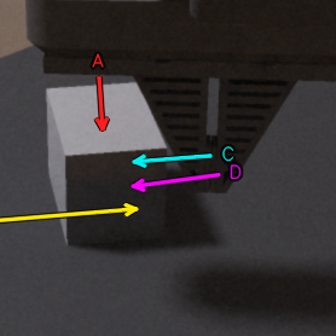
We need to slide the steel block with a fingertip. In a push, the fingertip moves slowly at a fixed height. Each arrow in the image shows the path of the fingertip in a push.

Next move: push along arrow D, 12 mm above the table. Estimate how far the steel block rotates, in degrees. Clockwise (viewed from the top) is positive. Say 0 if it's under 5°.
21

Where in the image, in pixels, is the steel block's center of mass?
[103, 160]

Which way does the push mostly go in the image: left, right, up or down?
left

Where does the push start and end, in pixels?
From [218, 174] to [133, 186]
